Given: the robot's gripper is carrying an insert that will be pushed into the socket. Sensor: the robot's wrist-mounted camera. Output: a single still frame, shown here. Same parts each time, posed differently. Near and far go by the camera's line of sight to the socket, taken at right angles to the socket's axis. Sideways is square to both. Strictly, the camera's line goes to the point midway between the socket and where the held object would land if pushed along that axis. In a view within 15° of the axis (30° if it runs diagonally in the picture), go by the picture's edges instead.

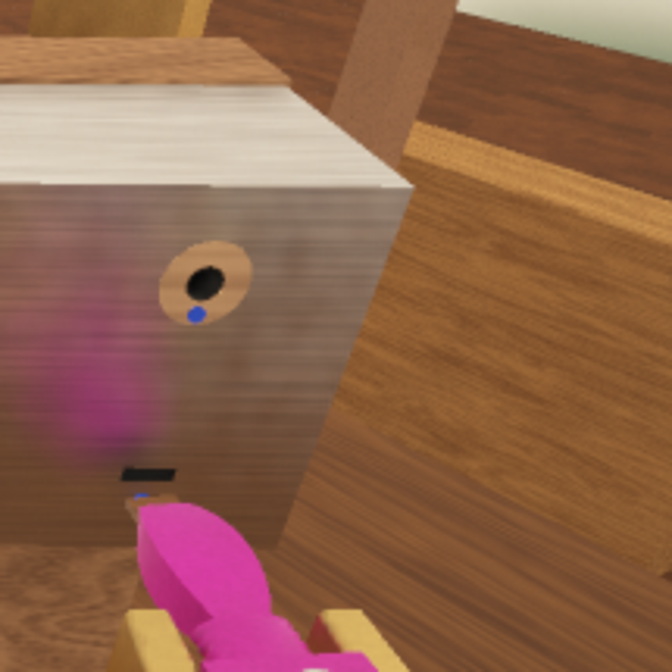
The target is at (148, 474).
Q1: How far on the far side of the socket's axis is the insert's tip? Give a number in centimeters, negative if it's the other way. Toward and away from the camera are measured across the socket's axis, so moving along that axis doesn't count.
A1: 0.16
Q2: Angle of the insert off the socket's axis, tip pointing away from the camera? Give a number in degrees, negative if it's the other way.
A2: 8
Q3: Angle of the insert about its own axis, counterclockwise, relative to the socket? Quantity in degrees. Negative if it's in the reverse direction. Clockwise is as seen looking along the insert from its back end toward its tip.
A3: 7
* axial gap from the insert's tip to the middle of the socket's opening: 0.28 cm

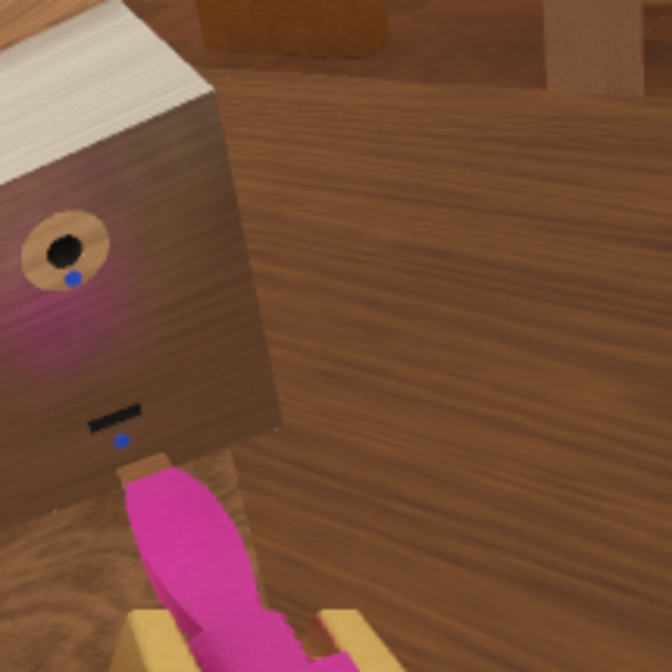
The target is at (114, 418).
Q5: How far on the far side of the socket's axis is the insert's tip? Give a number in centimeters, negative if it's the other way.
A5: -0.03
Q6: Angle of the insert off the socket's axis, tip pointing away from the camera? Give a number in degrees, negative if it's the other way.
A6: 0
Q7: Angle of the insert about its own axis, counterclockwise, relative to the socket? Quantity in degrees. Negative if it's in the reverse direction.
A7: 0
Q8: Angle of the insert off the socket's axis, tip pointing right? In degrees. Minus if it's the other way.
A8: 0
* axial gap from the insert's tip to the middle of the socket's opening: 1.12 cm

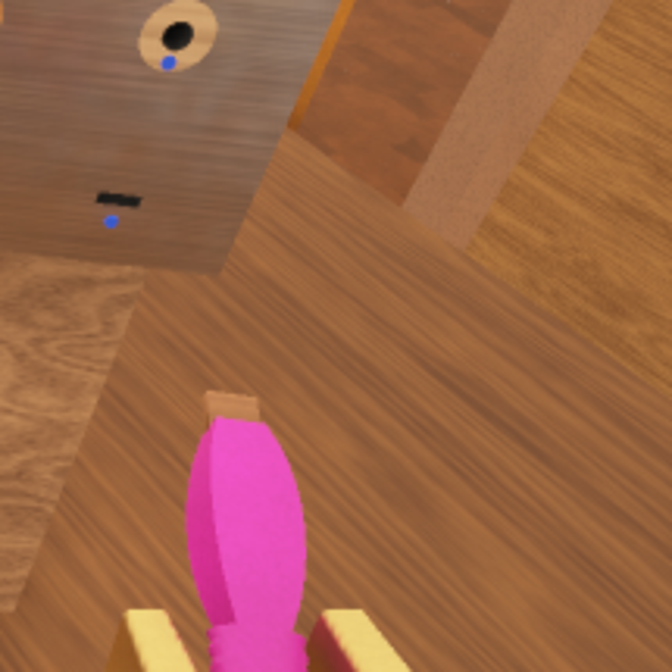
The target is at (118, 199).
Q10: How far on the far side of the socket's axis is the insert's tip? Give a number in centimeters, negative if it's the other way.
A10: -0.94
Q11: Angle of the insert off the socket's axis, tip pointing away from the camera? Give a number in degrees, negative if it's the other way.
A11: -11
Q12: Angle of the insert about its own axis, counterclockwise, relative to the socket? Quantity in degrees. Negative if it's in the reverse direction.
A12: -2
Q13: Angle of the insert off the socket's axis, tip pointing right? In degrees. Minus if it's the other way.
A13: 5
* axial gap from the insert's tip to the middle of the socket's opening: 6.51 cm

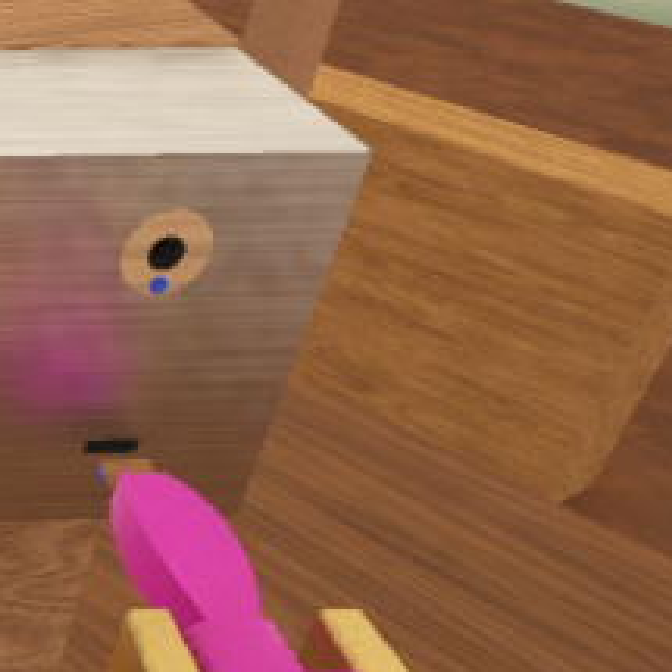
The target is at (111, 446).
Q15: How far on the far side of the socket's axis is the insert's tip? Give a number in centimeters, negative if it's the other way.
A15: 0.03
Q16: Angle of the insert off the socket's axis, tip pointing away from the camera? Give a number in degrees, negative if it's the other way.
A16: 0
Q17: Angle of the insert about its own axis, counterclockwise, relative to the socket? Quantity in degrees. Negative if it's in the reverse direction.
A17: 0
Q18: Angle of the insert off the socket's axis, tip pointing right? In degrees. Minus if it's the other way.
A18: 0
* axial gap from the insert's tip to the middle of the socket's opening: 0.39 cm

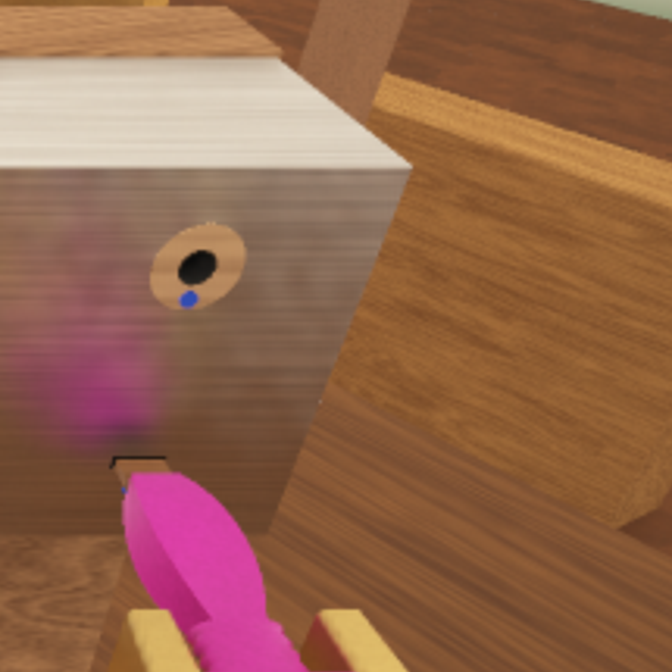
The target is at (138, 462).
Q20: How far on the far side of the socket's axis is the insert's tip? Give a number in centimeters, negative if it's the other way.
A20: 0.00
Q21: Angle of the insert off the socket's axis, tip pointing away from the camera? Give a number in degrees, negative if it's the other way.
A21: 0
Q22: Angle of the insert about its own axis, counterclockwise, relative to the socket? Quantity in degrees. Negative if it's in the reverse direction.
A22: 0
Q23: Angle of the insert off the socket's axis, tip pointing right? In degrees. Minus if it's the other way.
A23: 0
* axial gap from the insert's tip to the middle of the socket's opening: 0.02 cm

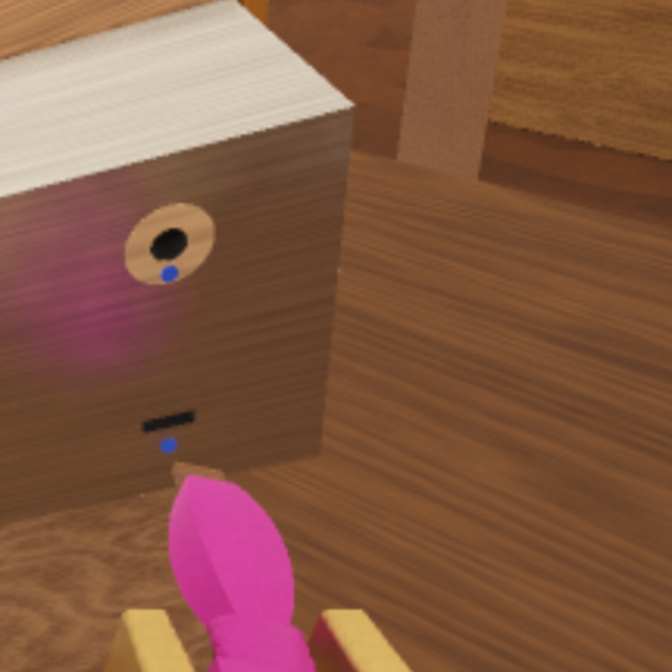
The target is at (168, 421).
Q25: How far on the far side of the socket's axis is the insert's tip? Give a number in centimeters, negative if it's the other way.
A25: -0.02
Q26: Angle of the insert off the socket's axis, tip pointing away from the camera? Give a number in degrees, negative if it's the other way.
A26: 9
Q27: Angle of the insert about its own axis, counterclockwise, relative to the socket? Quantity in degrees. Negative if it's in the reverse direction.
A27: -23
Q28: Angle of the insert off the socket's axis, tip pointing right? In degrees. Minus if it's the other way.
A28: 5
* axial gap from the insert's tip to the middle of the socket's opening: 1.08 cm

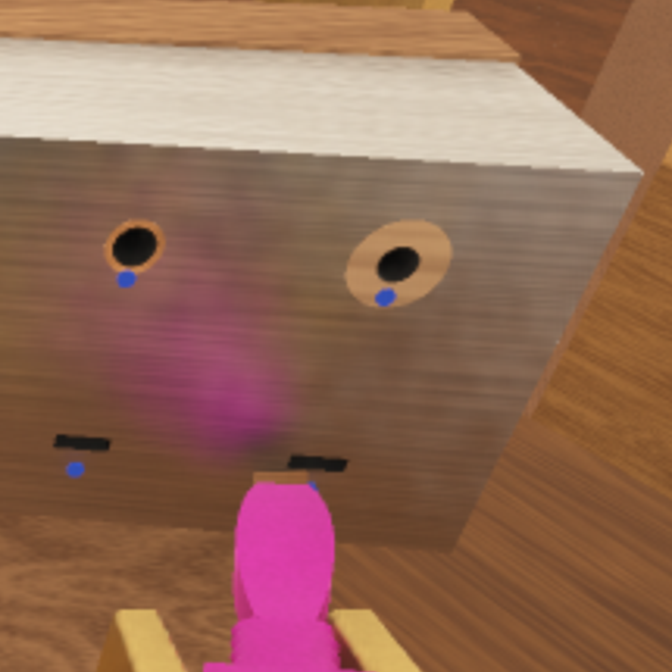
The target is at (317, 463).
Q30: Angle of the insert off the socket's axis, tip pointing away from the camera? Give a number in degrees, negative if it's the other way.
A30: 7
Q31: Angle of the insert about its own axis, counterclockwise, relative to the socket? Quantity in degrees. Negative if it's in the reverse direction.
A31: 13
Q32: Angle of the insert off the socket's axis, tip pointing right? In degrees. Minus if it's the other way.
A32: 9
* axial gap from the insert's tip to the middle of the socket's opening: 0.07 cm

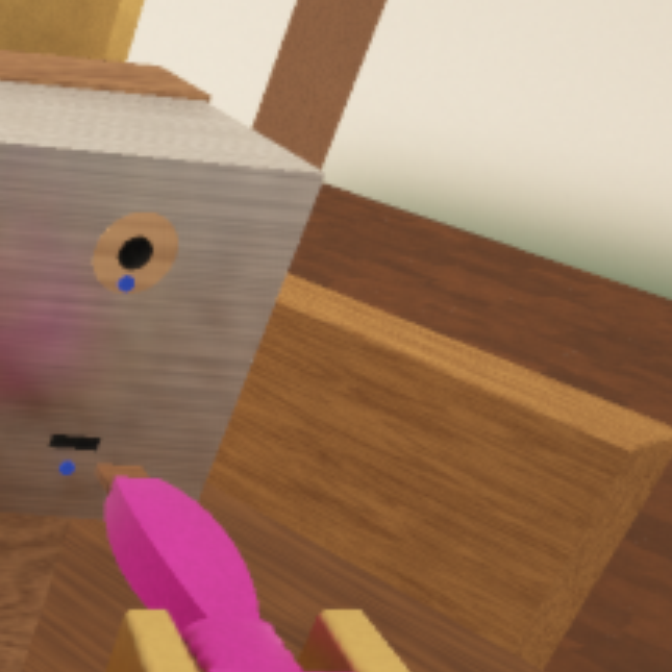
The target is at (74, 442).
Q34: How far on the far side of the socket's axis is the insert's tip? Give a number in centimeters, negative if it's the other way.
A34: -0.14
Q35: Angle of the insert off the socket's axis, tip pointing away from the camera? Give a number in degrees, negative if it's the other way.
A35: -5
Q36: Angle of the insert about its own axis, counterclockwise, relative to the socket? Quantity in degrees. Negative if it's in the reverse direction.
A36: 0
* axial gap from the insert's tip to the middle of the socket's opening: 1.26 cm
